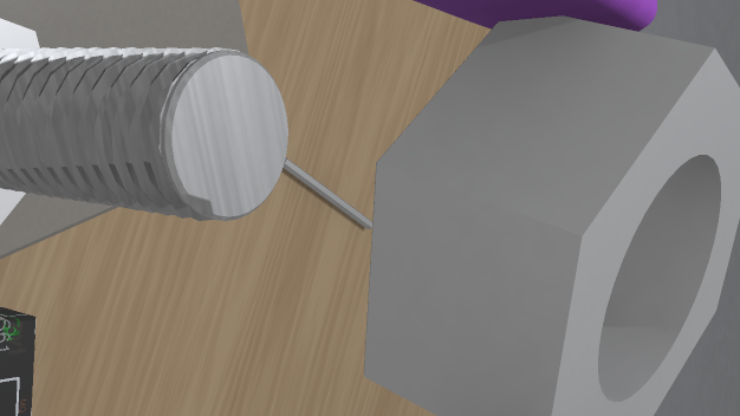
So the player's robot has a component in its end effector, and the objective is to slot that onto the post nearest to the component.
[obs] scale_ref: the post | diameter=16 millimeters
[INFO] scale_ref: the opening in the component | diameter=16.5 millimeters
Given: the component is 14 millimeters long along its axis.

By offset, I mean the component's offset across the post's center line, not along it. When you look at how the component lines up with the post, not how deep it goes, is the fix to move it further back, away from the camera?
Yes

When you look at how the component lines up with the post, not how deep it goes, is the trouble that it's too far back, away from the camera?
No

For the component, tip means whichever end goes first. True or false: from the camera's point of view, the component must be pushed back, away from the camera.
True

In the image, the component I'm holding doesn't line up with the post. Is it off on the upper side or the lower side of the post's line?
lower

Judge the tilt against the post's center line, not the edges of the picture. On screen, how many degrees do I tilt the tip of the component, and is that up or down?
12°, down
